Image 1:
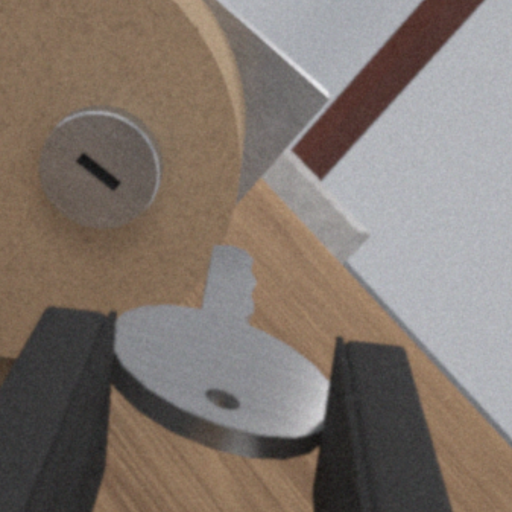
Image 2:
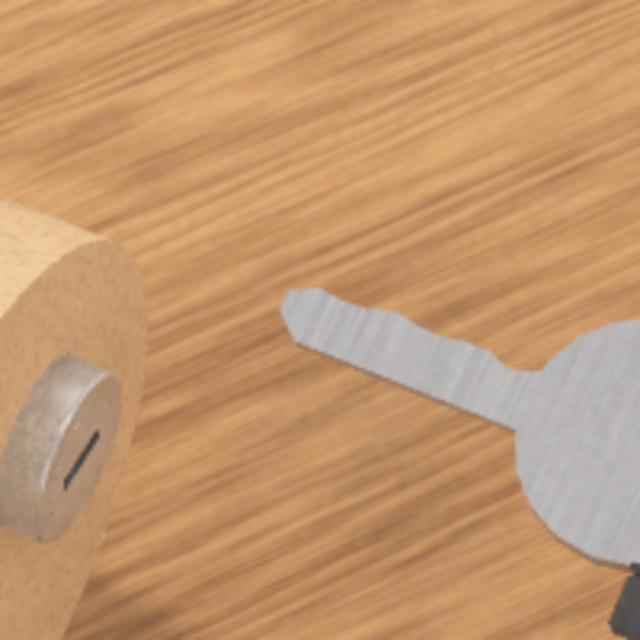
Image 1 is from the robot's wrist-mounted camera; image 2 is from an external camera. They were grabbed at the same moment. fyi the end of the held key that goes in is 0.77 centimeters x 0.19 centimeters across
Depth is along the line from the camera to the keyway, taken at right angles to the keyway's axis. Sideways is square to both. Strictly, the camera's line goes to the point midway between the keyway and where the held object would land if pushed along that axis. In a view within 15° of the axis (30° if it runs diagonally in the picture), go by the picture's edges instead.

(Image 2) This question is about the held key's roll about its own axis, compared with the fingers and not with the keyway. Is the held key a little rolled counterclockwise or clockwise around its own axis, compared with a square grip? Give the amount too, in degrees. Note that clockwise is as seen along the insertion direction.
clockwise, 14°
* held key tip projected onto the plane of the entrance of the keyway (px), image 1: [238, 228]
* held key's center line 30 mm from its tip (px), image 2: [537, 402]
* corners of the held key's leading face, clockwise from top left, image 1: [231, 245], [245, 250], [240, 261], [226, 256]
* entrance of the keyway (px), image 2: [81, 459]
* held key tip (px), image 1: [236, 253]
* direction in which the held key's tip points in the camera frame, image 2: [-0.89, -0.38, 0.24]
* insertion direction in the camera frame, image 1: [0.00, -0.34, 0.94]
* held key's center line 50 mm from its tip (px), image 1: [218, 407]
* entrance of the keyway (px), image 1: [98, 171]
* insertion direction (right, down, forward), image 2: [-0.89, -0.38, 0.24]
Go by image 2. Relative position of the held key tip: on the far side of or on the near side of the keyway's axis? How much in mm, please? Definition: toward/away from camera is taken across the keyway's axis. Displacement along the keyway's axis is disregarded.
far side, 6.8 mm
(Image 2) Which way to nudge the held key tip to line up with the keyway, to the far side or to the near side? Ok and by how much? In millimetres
near side, 6.8 mm
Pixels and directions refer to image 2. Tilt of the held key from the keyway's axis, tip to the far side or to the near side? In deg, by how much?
0°
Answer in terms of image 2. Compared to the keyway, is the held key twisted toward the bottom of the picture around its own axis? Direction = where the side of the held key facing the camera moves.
yes
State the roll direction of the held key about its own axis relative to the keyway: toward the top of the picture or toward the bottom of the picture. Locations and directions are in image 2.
down
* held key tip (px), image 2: [285, 302]
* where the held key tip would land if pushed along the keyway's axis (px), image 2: [180, 261]
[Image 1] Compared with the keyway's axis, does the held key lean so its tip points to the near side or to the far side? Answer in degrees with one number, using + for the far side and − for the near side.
0
